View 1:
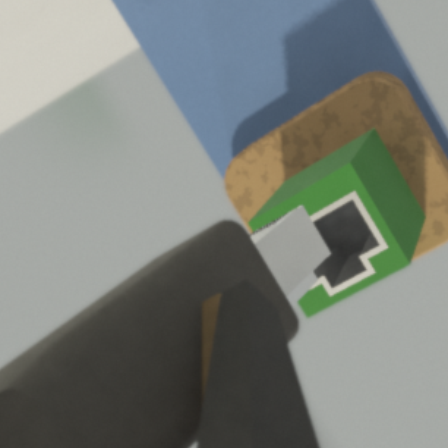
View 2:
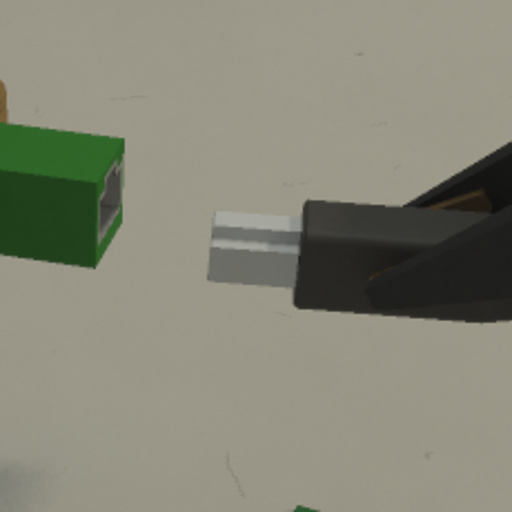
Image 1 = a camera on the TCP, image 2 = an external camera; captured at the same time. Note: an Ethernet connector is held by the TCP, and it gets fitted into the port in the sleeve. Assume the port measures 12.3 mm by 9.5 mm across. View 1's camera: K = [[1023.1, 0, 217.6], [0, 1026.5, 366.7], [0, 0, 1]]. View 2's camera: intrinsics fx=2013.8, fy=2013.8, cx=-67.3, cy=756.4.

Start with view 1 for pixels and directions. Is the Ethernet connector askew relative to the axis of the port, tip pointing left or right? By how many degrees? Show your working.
Tip at (279, 248)
30 mm back along its center line: (156, 354)
If it were straight, that would be at (211, 341)
The difference has a component of 57.9 px left
At about 9.98 px/mm, that's 57.9 / 9.98 = 5.8 mm
Its rear end leans asin(5.8 / 30) = 11° that way, so its tip points right
Final answer: Right, 11°
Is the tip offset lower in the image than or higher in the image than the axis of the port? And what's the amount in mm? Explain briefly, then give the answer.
Tip at (279, 248), port at (327, 243)
Gap along the axis ≈ 18.1 mm
Pushed straight in, it lands at (308, 209)
Its miss has a component of 32.6 px up in the image
Scale that way ≈ 7.11 px/mm
Offset = 32.6 / 7.11 = 4.6 mm
Final answer: Higher, 4.6 mm
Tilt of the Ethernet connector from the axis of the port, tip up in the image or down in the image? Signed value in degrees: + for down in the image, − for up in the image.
-4
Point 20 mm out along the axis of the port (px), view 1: (298, 291)
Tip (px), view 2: (210, 247)
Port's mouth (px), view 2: (109, 203)
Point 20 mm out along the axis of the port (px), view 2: (223, 219)
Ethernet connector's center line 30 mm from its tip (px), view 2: (387, 260)
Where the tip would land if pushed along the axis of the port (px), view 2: (108, 232)
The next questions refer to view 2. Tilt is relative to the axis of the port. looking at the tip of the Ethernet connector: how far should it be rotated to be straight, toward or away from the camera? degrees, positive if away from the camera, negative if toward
+11°
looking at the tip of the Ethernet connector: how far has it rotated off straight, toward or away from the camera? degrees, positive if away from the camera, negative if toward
-11°
